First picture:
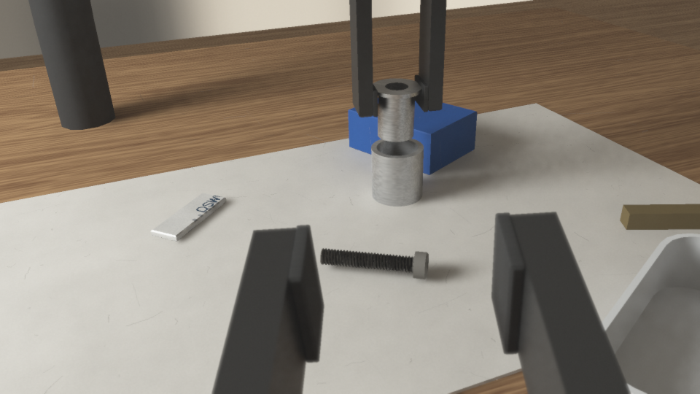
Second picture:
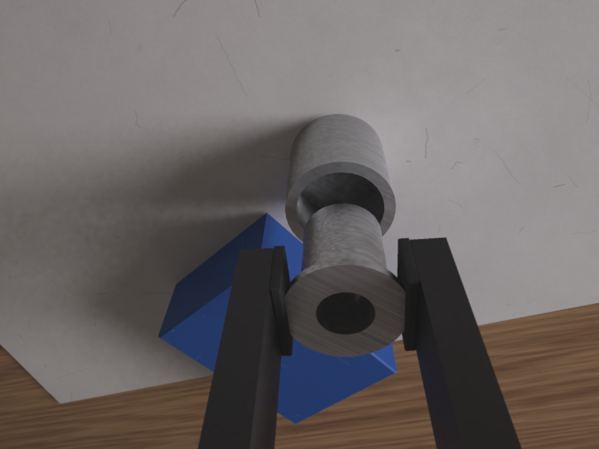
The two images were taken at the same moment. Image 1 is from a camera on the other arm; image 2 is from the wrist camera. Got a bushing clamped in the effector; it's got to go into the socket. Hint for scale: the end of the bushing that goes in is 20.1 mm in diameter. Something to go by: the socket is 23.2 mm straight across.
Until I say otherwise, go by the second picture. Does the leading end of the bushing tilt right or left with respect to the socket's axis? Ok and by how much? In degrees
1.0° right

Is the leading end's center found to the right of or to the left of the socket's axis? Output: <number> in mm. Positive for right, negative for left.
0.1

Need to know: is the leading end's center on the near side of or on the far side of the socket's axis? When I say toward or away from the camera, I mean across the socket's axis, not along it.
Far side

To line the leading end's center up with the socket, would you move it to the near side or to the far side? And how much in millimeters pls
4.0 mm to the near side
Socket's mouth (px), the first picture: [397, 147]
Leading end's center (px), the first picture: [395, 134]
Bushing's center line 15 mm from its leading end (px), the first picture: [396, 109]
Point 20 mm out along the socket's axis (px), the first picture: [397, 113]
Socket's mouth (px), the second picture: [340, 210]
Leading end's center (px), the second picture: [342, 236]
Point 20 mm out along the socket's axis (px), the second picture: [343, 259]
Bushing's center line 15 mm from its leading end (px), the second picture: [343, 274]
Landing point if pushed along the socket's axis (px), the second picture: [341, 222]
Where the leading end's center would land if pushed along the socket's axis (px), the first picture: [395, 144]

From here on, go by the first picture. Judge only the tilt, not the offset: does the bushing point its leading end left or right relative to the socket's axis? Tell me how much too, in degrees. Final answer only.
1.2° left
